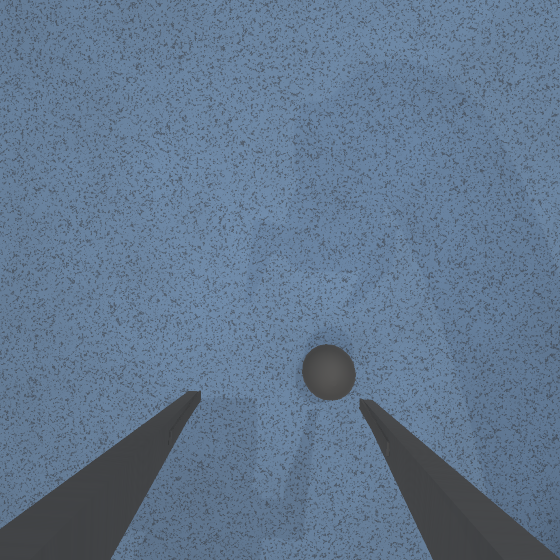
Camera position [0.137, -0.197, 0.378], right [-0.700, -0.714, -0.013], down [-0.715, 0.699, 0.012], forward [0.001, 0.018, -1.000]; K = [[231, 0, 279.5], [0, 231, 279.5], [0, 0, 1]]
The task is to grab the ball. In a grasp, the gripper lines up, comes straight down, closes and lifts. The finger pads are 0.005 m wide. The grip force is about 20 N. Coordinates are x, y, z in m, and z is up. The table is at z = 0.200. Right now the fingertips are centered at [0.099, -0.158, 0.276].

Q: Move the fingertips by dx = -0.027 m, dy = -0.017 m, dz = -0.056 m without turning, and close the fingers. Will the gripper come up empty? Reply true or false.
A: false
